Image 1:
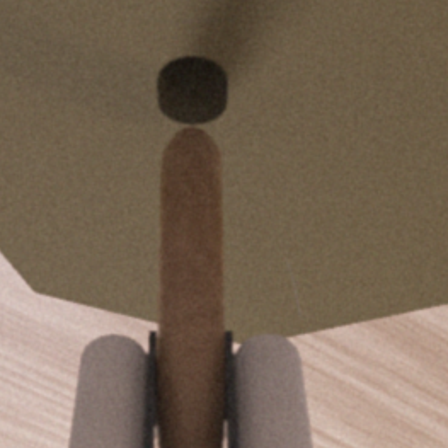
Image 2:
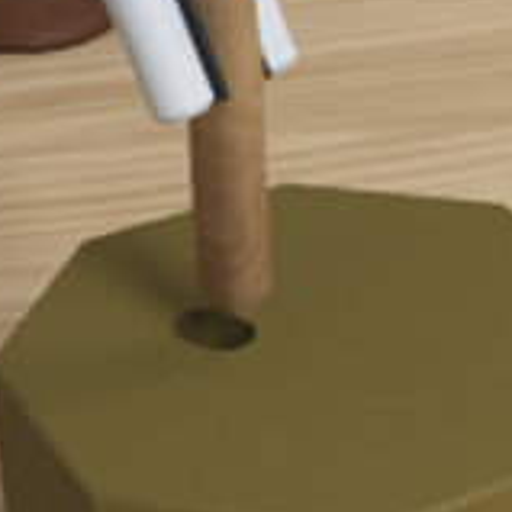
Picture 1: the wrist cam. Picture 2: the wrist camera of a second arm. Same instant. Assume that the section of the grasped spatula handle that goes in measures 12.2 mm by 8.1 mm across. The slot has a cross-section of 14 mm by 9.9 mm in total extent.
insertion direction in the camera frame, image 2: [0.03, 0.88, 0.48]

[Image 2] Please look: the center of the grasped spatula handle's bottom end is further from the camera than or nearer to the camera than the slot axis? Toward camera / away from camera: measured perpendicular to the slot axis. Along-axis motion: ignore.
nearer

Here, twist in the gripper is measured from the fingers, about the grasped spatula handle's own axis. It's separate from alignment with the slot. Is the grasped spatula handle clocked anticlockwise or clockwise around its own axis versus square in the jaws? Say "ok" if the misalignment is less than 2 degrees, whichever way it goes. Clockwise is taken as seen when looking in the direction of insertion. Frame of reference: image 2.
clockwise
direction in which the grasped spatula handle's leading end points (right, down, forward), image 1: [0.00, -0.73, 0.68]
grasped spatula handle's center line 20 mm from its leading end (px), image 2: (228, 185)

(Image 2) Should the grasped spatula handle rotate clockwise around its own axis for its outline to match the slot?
no

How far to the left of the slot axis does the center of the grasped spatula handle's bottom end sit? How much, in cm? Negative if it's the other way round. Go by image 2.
-0.33
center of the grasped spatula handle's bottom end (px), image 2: (233, 305)
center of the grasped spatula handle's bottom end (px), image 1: (190, 144)
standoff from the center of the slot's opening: 0.58 cm
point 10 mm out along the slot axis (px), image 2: (209, 272)
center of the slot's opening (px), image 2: (213, 329)
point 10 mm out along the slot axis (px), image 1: (191, 145)
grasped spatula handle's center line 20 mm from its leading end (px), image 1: (190, 261)
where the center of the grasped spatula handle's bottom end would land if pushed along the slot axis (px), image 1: (191, 113)
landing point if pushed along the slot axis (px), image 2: (235, 338)
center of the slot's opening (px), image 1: (192, 91)
